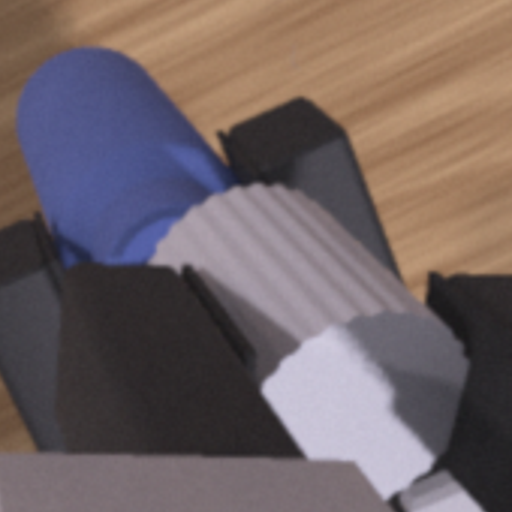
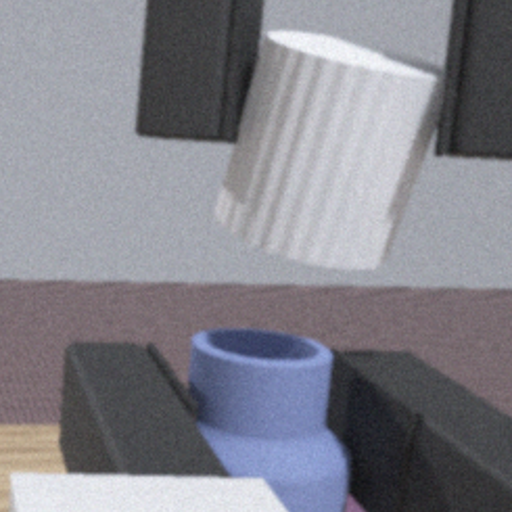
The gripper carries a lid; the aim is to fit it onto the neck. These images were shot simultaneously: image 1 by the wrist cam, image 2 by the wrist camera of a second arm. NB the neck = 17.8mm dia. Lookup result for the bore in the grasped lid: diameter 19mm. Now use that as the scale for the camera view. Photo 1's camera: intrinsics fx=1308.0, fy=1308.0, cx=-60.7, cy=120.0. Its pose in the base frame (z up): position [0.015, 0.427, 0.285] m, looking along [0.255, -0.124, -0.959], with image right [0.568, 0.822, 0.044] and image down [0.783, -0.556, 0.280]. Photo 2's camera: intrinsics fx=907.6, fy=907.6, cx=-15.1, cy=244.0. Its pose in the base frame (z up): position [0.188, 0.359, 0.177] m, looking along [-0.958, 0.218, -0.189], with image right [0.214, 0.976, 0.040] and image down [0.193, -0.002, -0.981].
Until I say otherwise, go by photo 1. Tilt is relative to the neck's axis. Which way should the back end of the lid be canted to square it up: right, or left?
It should be canted left.
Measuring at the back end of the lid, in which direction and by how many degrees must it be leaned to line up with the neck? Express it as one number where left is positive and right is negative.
+12°
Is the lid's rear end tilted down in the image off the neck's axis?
yes
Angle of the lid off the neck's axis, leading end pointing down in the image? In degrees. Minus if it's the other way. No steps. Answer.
-10
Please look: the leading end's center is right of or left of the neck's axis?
right
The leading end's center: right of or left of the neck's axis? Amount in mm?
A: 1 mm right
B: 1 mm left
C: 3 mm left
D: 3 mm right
D
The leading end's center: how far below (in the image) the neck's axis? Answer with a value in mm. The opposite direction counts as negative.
-5
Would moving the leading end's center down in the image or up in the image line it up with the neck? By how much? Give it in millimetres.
down, 5 mm
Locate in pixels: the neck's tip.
(179, 274)
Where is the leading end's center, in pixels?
(240, 278)
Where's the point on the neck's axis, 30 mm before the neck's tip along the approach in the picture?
(246, 391)
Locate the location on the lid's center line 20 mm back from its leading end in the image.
(335, 390)
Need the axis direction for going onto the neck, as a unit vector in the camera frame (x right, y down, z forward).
[-0.04, -0.26, 0.97]
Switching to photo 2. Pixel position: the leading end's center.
(299, 232)
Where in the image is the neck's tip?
(260, 344)
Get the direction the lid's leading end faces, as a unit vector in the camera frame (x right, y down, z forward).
[-0.16, 0.91, 0.39]
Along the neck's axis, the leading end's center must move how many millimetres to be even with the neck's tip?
15 mm
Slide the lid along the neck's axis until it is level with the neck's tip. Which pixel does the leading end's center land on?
(288, 338)
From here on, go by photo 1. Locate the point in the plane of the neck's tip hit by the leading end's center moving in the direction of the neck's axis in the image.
(208, 231)
